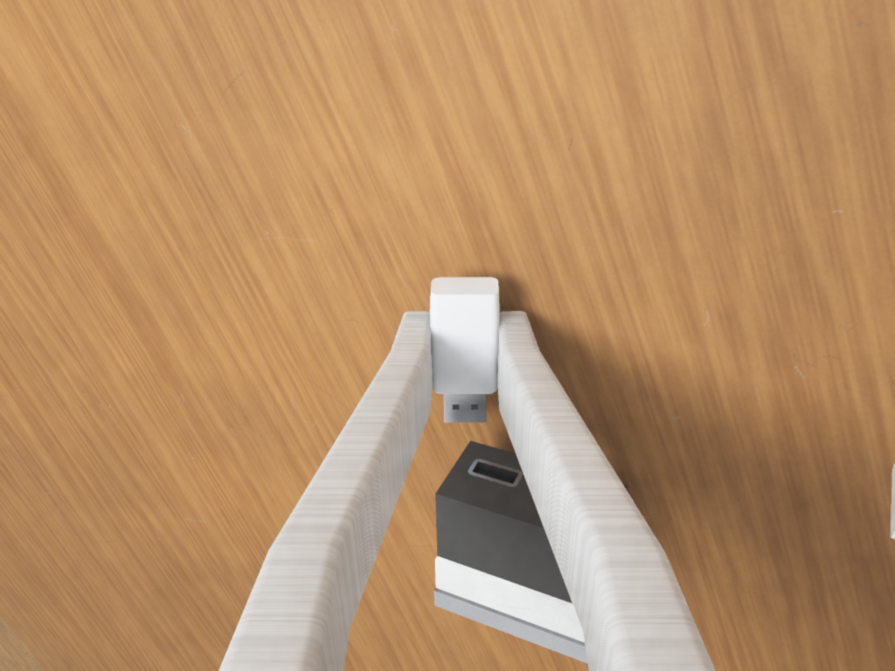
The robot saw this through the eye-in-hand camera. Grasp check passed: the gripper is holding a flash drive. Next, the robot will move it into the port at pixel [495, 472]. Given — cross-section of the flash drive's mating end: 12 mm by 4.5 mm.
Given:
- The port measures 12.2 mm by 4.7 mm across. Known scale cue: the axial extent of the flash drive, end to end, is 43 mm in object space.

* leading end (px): [465, 418]
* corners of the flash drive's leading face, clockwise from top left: [444, 413], [485, 413], [486, 423], [444, 423]
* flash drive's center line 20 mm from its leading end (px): [464, 360]
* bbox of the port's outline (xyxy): [471, 461, 519, 484]
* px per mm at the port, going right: 3.6
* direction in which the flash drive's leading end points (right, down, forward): [0.02, 0.85, 0.53]
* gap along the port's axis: 8 mm
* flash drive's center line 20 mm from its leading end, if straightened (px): [464, 360]
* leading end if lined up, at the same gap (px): [495, 450]
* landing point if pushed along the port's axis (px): [465, 439]
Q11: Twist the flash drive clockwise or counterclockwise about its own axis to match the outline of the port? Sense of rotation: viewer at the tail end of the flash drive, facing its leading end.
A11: clockwise
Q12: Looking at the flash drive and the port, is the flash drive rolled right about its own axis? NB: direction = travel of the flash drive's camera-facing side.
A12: yes
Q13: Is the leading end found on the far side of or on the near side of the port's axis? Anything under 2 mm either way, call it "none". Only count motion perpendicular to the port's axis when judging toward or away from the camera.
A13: far side
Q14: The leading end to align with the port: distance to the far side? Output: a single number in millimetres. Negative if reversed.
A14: -14
